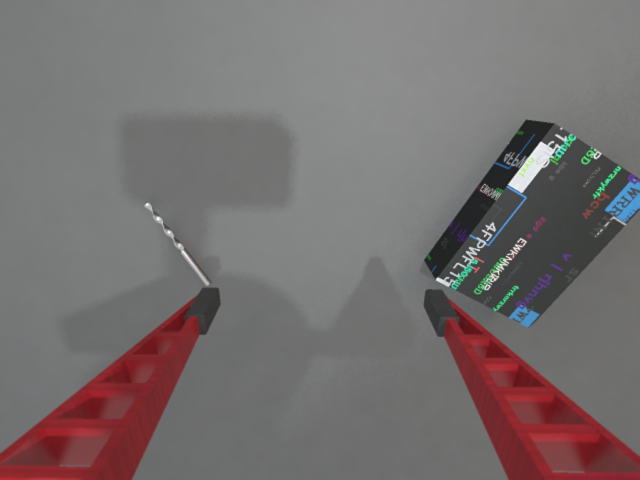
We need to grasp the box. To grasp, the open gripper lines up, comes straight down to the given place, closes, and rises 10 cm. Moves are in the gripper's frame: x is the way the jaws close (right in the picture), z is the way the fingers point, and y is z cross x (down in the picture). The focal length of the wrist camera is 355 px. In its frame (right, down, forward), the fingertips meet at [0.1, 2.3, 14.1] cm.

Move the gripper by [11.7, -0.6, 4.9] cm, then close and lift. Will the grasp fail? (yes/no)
yes

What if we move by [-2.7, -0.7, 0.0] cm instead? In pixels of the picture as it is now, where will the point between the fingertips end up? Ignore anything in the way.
[252, 281]

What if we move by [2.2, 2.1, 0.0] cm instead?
[373, 340]

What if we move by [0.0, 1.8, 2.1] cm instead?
[321, 305]

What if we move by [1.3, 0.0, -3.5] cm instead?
[364, 357]

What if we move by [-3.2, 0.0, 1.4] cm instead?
[248, 279]

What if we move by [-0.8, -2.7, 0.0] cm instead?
[299, 233]

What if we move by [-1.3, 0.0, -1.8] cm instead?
[284, 323]
